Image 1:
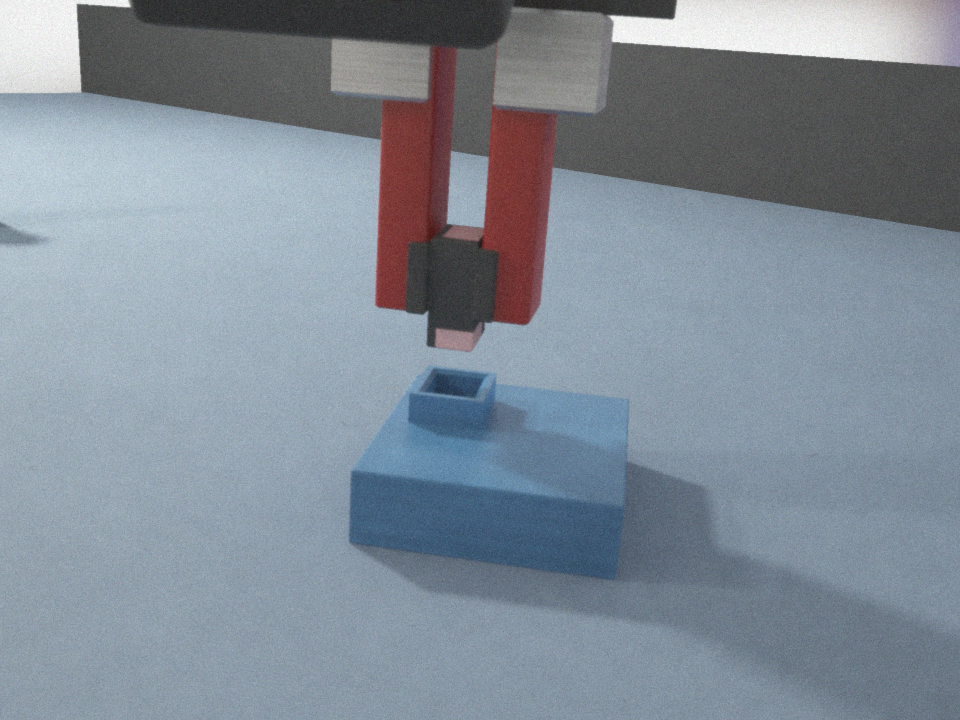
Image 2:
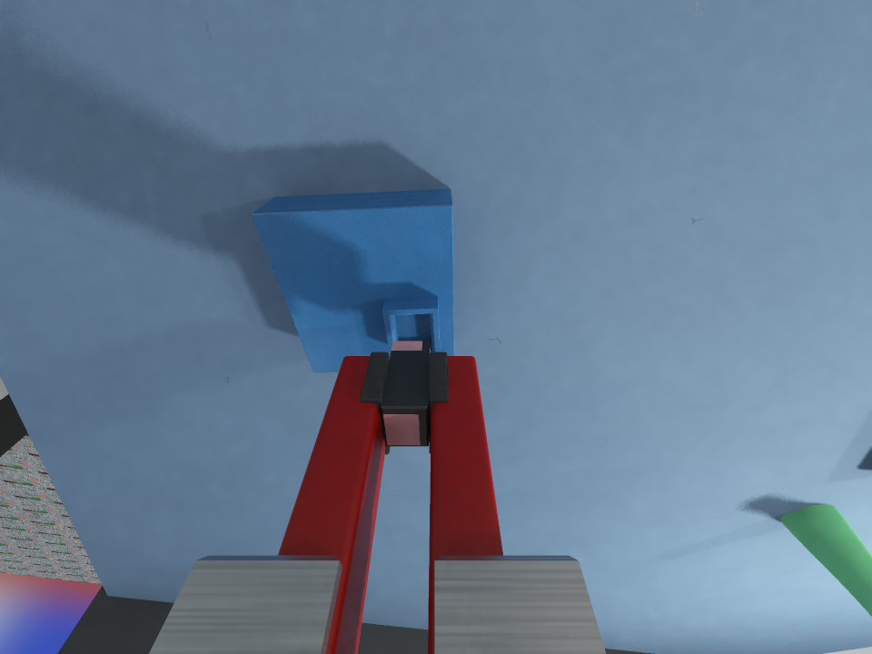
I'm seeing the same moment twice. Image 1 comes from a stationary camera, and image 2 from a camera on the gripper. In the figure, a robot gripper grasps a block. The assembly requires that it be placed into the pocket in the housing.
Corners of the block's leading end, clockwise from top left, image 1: (442, 327), (482, 332), (470, 352), (428, 346)
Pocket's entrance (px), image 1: (454, 382)

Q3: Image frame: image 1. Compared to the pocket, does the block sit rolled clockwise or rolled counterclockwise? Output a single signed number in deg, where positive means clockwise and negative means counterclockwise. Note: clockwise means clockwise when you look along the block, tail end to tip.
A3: 3

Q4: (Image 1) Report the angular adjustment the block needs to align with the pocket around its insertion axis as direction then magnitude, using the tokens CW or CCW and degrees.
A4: CCW 3
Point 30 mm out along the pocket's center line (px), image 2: (406, 402)
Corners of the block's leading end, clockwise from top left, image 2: (394, 341), (428, 341), (428, 375), (397, 375)
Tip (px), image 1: (456, 339)
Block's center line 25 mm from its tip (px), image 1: (461, 244)

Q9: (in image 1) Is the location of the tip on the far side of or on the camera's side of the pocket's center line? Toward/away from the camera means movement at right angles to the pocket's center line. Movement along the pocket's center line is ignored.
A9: Far side

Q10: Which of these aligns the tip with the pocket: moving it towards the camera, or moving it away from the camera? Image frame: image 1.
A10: Towards
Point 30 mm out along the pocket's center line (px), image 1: (461, 268)
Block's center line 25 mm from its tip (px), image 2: (406, 419)
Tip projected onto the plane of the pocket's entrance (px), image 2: (414, 337)
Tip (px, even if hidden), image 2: (412, 359)

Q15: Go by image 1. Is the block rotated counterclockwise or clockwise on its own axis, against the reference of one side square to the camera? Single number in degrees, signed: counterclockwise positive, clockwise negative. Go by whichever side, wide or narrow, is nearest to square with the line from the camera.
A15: -12

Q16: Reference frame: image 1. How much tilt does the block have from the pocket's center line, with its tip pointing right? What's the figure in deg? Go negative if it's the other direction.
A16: 1
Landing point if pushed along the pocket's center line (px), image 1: (453, 381)

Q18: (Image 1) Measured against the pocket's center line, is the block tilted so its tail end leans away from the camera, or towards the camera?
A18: Towards
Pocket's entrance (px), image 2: (412, 335)

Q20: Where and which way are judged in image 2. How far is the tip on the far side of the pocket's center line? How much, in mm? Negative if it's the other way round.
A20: 0.7

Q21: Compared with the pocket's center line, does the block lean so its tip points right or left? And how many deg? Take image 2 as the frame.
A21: 0°
